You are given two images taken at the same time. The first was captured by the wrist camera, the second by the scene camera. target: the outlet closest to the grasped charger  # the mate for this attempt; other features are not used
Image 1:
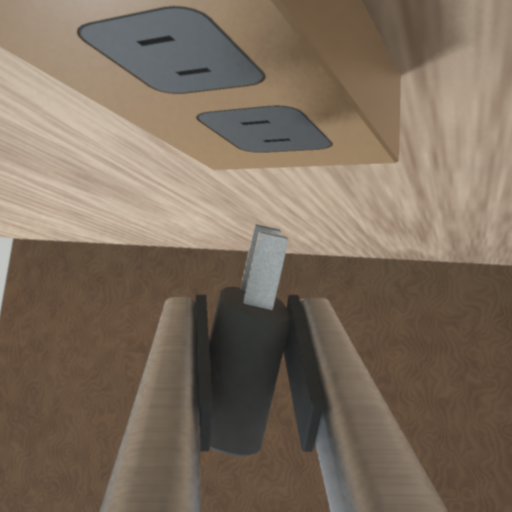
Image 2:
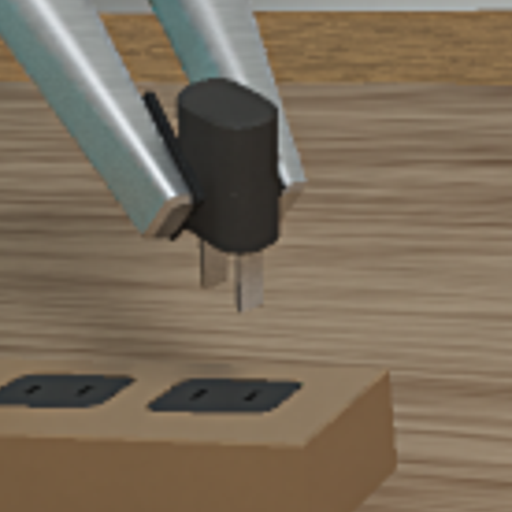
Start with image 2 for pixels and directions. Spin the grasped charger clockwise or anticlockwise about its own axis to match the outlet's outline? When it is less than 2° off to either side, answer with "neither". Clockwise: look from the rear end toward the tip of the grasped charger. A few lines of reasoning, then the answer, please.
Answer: Across its tip, its midline runs from (220, 301) to (243, 291)
Matched to the outlet, that would run from (226, 303) to (237, 289)
So it's rolled about 30° clockwise
Final answer: anticlockwise

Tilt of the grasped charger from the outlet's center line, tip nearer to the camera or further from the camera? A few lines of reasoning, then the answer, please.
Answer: If it were straight, the grasped charger would be seen about 75° from end-on
It's seen about 59° from end-on
Its rear end leans 75 - 59 = 16° nearer to the camera, so its tip points further from the camera
Final answer: further

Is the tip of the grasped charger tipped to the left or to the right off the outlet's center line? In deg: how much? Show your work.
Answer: Tip at (232, 296)
30 mm back along its center line: (229, 173)
If it were straight, that would be at (218, 160)
The difference has a component of 9.1 px to the right
At about 4.76 px/mm, that's 9.1 / 4.76 = 1.9 mm
Its rear end leans asin(1.9 / 30) = 4° that way, so its tip points to the left
Final answer: 4° left
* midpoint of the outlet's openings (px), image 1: (266, 131)
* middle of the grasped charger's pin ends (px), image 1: (271, 230)
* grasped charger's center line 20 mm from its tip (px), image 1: (251, 316)
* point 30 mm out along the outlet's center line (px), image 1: (256, 262)
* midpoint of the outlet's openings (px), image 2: (224, 395)
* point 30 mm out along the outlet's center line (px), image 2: (210, 262)
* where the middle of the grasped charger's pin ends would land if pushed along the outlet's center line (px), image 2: (242, 394)
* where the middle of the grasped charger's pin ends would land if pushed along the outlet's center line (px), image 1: (278, 136)

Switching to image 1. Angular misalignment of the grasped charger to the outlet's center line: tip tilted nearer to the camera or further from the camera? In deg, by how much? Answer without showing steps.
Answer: 15° nearer

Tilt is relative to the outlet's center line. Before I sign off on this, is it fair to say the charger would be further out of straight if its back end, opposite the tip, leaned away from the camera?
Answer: Yes

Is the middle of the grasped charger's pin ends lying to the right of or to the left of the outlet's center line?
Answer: right

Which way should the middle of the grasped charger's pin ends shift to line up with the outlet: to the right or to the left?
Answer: left
